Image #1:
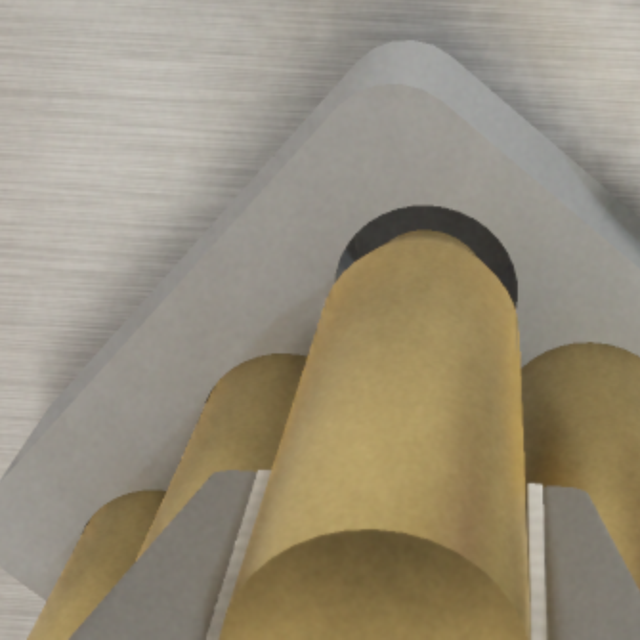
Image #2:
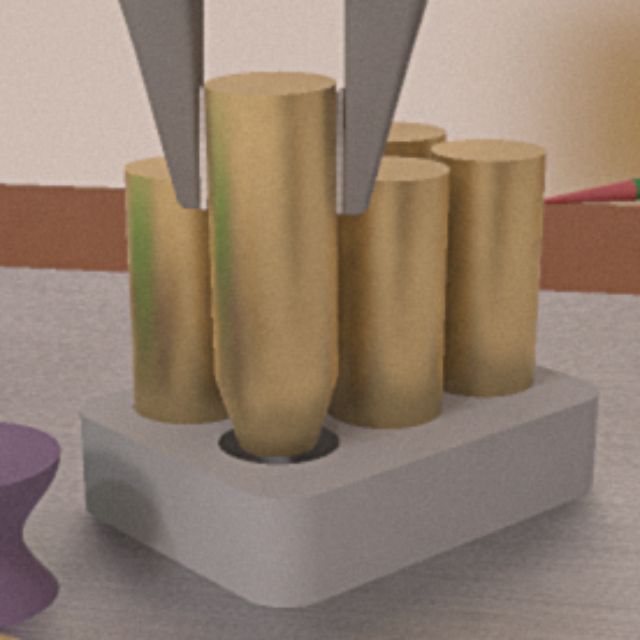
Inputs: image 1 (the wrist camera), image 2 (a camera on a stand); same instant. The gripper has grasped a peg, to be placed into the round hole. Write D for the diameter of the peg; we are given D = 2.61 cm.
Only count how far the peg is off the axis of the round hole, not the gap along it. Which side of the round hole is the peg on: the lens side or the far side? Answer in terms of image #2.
the lens side
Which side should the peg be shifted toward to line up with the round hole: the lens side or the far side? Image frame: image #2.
the far side
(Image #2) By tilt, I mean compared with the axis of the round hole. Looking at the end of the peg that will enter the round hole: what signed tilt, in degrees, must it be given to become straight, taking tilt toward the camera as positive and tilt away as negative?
2°
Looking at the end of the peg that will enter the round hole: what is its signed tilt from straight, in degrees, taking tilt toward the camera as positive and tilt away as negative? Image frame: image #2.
-2°
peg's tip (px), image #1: (426, 285)
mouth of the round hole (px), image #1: (426, 290)
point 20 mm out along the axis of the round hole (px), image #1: (415, 360)
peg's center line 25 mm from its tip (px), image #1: (414, 369)
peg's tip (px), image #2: (278, 441)
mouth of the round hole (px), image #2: (279, 441)
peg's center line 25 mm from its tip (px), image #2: (275, 331)
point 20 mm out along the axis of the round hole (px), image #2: (278, 353)
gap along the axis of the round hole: 0.4 mm
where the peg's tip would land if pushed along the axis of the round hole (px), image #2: (278, 443)
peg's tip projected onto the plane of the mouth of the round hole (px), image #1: (426, 284)
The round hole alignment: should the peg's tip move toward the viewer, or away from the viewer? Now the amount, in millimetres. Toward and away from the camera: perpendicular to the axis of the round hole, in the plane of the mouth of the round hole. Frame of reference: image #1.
1.0 mm away
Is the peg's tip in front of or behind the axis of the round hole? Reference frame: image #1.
in front
